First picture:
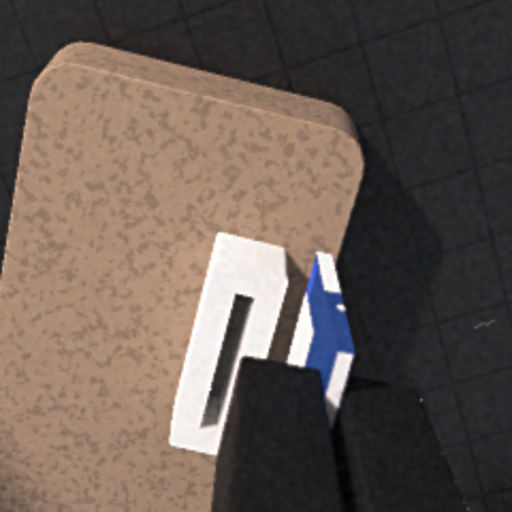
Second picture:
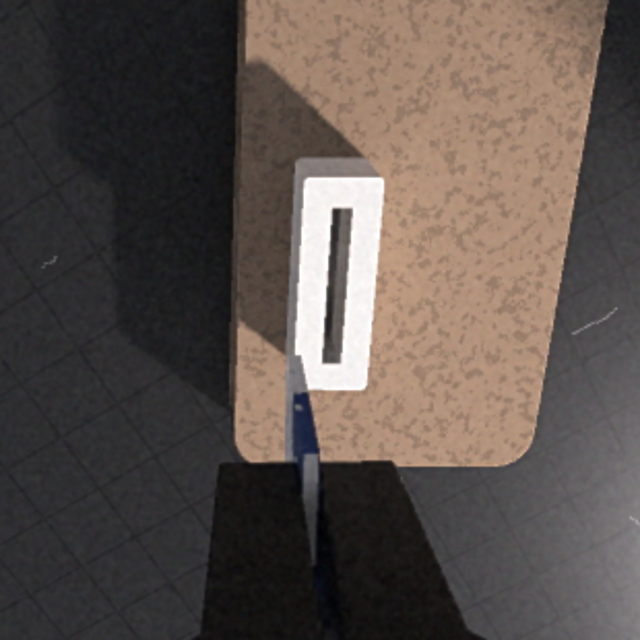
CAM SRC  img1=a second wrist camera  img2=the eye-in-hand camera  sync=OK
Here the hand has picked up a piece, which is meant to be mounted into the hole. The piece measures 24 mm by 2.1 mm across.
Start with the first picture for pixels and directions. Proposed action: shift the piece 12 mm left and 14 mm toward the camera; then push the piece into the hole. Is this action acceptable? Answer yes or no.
No. That move goes the wrong way. Move the piece 12 mm left and 14 mm away from the camera. Then guide it straight in.
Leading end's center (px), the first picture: (303, 330)
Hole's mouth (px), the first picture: (226, 365)
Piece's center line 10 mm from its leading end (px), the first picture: (307, 360)
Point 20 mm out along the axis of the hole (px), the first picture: (222, 423)
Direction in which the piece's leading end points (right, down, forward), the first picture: [0.00, -0.49, 0.87]
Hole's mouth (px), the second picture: (336, 288)
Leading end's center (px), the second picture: (292, 431)
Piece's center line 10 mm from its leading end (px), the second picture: (296, 460)
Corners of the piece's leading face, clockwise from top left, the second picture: (286, 355), (301, 354), (297, 502), (283, 502)
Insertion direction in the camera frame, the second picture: [-0.03, -0.49, 0.87]
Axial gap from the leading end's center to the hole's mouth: 17 mm
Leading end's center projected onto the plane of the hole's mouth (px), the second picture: (281, 386)
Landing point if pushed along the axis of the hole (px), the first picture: (299, 285)
